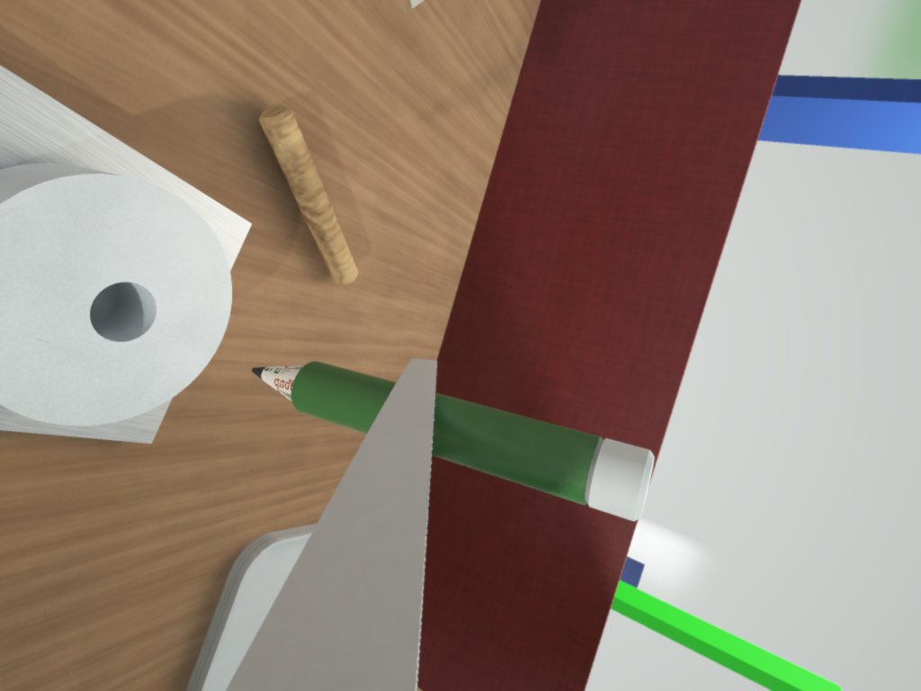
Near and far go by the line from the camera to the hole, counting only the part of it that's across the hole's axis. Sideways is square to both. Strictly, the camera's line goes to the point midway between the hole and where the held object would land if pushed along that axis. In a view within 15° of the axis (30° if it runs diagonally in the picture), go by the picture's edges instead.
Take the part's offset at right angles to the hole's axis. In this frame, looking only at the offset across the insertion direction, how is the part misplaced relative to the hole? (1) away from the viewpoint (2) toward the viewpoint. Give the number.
1
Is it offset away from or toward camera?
Away
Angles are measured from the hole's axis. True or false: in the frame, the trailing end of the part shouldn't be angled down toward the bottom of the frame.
False
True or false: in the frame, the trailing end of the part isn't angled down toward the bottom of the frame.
True
